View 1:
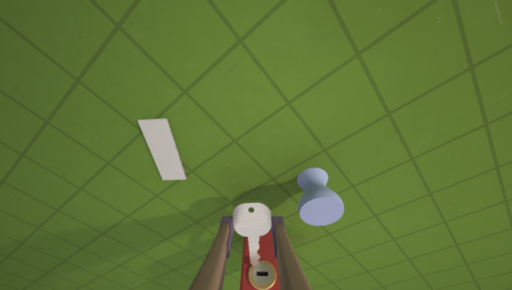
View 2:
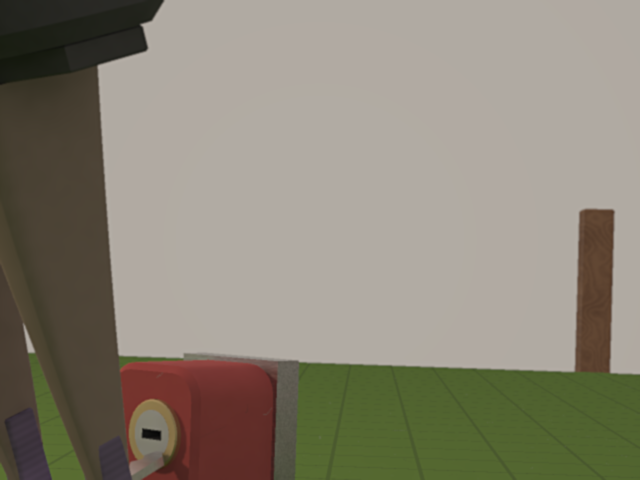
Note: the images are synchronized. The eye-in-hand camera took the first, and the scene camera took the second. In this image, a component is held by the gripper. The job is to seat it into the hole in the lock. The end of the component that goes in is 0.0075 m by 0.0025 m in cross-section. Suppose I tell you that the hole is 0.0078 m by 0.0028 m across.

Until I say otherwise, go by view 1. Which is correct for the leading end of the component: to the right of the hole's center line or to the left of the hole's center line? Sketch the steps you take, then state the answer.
Tip at [256, 265], hole at [262, 273]
Gap along the axis ≈ 0.6 mm
Pushed straight in, it lands at [256, 265]
Its miss has a component of 5.8 px to the left
Scale that way ≈ 1.45 px/mm
Offset = 5.8 / 1.45 = 4.0 mm
So: Left
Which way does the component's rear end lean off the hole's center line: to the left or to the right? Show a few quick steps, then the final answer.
Tip at [256, 265]
30 mm back along its center line: [253, 228]
If it were straight, that would be at [255, 240]
The difference has a component of 1.9 px to the left
At about 1.55 px/mm, that's 1.9 / 1.55 = 1.2 mm
Its rear end leans asin(1.2 / 30) = 2° that way, so its tip points to the right
So: Left
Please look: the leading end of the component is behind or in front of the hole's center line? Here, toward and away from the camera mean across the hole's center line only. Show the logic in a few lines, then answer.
View 1: tip at [256, 265], hole at [262, 273]
View 2: tip at [160, 455], hole at [151, 434]
Let g be the gap along the axis, d the offset away from view 1's camera, and s the offset to the right in view 1
s ≈ -4.0 mm
In view 1 it looks 5.1 mm out along the axis: 0.42 g + 0.91 d + 0.03 s = 5.1
In view 2 it looks -1.9 mm out along the axis: 0.73 g + 0.07 d + 0.68 s = -1.9
Solving: g = 0.6 mm, d = 5.5 mm
So: Behind
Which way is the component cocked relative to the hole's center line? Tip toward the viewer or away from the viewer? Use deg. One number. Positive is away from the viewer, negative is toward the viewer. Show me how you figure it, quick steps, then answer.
Tip at [256, 265]
30 mm back along its center line: [253, 228]
If it were straight, that would be at [255, 240]
The difference has a component of 13.9 px away from the viewer
At about 1.41 px/mm, that's 13.9 / 1.41 = 9.9 mm
Its rear end leans asin(9.9 / 30) = 19° that way, so its tip points toward the viewer
So: -19
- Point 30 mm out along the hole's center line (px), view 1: [261, 249]
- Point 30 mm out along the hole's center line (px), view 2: [67, 441]
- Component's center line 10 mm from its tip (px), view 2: [135, 470]
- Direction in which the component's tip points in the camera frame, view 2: [0.57, -0.29, 0.77]
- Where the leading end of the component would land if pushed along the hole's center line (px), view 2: [161, 455]
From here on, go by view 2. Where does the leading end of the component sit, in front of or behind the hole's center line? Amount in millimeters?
3.3 mm in front
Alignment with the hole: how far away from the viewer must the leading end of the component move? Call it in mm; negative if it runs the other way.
3.3
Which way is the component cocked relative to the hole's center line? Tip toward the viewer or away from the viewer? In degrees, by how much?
0°
